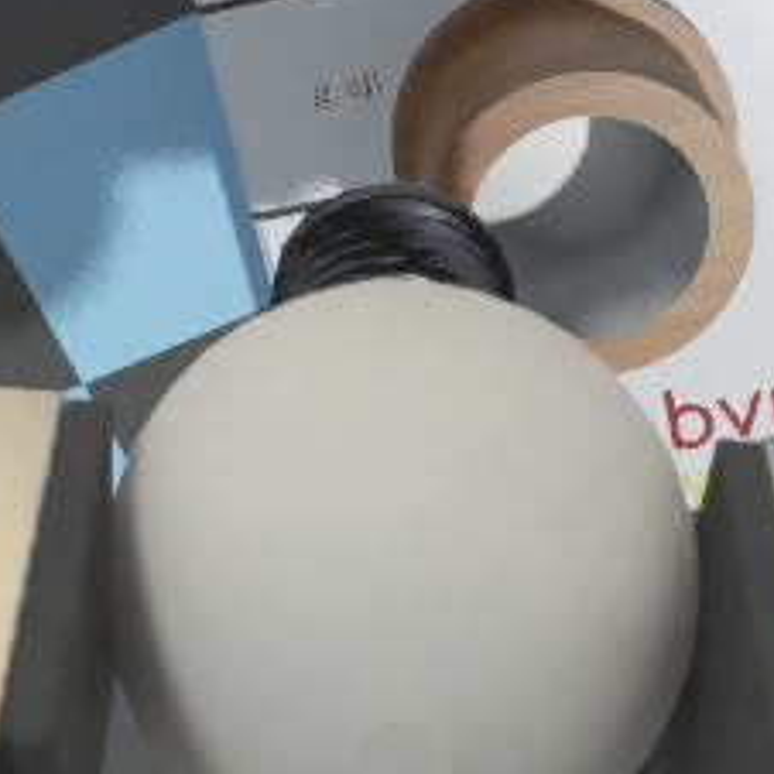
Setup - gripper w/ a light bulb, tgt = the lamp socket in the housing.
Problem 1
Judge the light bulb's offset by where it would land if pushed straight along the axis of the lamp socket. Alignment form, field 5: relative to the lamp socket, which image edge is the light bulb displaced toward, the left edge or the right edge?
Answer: Left edge
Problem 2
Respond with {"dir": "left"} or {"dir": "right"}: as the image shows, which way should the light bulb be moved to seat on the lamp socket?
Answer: {"dir": "right"}
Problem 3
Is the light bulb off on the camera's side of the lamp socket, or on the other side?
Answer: the camera's side
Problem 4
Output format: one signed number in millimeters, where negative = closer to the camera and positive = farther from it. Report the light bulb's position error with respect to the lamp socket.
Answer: -4
